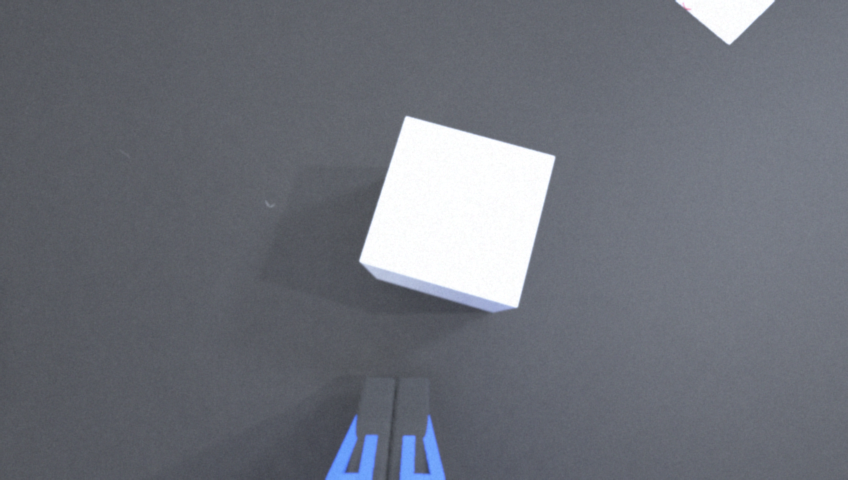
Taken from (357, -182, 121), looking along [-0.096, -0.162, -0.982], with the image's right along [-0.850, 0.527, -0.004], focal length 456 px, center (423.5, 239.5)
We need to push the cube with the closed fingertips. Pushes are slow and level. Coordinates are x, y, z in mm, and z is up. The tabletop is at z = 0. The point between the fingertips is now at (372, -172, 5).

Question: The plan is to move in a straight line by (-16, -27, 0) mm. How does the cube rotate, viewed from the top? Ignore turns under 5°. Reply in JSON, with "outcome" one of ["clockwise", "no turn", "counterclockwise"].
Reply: {"outcome": "clockwise"}
